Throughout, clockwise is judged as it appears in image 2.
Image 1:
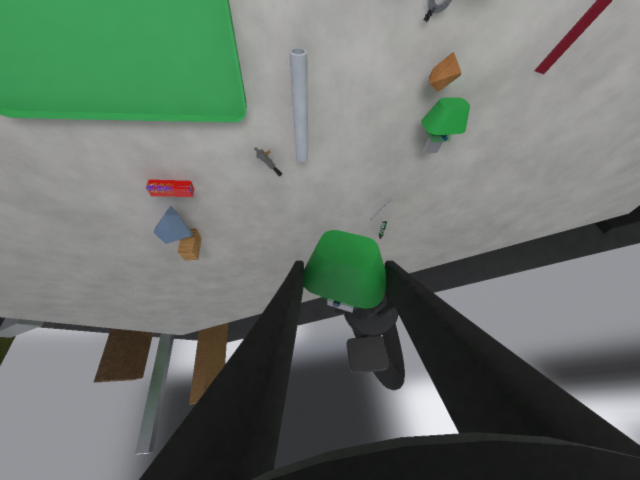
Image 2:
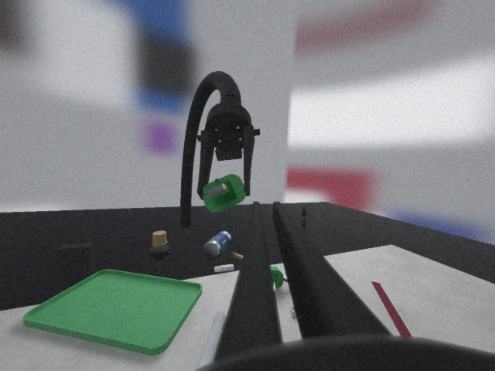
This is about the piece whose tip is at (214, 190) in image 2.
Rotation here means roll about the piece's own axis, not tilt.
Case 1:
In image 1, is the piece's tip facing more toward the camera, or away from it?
Away

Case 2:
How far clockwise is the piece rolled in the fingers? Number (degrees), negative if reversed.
-19
